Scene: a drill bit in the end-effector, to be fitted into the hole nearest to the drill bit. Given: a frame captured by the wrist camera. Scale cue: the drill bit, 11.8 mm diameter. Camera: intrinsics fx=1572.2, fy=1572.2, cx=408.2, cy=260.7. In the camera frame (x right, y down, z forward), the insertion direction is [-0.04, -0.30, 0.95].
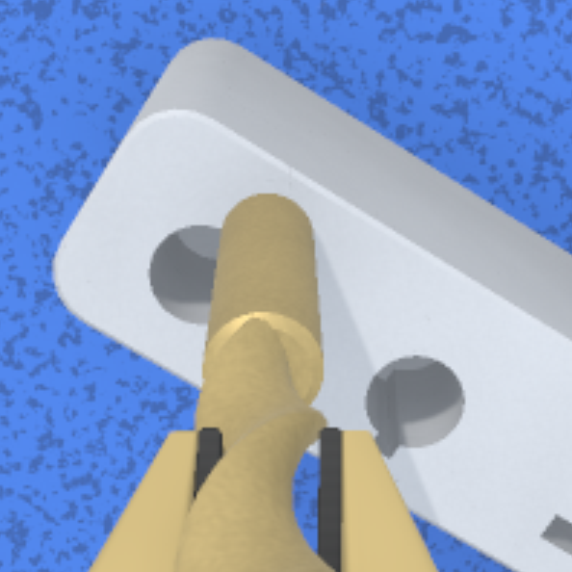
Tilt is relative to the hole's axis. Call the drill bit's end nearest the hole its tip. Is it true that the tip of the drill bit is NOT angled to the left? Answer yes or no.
no
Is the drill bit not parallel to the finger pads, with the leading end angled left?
yes
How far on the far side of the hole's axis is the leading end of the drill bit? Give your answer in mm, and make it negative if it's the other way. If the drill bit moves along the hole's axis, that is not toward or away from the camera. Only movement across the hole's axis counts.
-8
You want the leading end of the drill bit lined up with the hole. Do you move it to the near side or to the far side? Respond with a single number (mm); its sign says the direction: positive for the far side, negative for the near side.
8
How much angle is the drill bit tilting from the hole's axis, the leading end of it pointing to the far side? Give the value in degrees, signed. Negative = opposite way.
2.0
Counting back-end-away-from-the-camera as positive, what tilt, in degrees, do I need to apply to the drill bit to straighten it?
2.0 degrees
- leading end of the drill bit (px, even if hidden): [267, 236]
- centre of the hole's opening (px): [201, 275]
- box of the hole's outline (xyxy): [149, 225, 253, 324]
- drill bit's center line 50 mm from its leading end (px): [263, 371]
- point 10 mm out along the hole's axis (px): [194, 300]
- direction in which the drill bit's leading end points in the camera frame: [-0.08, -0.28, 0.96]
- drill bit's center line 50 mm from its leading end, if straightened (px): [241, 384]
